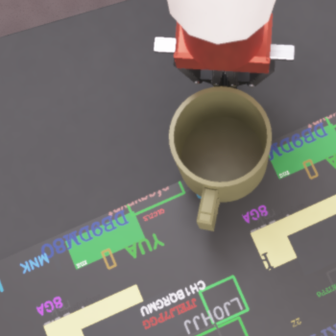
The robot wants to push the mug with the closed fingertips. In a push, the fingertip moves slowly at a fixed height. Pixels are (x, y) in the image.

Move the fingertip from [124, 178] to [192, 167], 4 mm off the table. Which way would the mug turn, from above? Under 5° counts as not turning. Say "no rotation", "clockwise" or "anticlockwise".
no rotation
